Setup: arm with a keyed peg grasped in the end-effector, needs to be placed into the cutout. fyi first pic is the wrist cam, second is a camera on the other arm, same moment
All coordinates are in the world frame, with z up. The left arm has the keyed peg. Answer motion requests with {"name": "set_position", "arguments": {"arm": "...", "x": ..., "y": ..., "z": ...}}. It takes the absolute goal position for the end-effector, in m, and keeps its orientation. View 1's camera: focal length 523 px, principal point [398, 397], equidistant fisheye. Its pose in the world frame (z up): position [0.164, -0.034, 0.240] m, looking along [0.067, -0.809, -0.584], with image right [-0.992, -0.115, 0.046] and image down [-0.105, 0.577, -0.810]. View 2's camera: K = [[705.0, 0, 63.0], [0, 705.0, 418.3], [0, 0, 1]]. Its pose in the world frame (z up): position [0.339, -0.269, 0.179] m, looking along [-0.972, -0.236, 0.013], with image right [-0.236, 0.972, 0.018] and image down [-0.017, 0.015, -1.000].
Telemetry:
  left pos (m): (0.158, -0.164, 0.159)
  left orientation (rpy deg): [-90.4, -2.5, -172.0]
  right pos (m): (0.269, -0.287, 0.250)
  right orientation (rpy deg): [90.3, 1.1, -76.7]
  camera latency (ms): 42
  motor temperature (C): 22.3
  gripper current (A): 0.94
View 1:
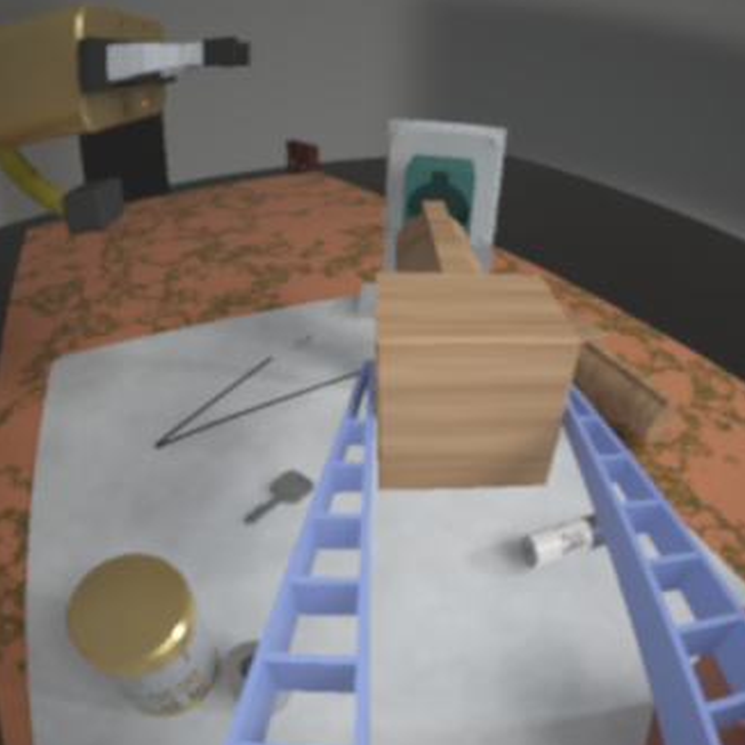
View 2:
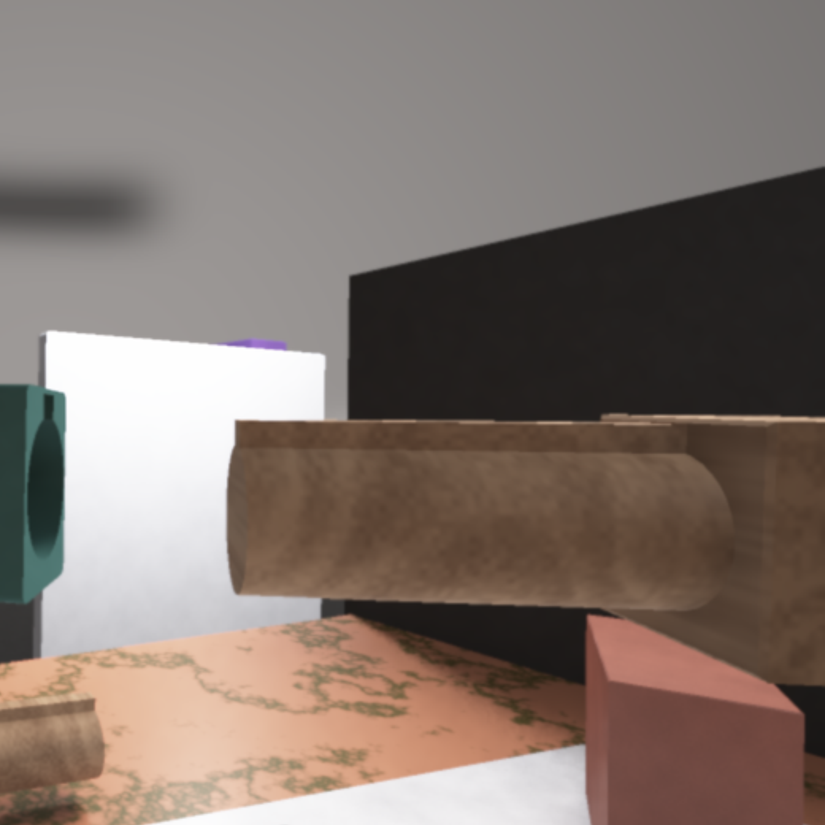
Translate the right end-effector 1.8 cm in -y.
{"name": "set_position", "arguments": {"arm": "right", "x": 0.269, "y": -0.305, "z": 0.250}}
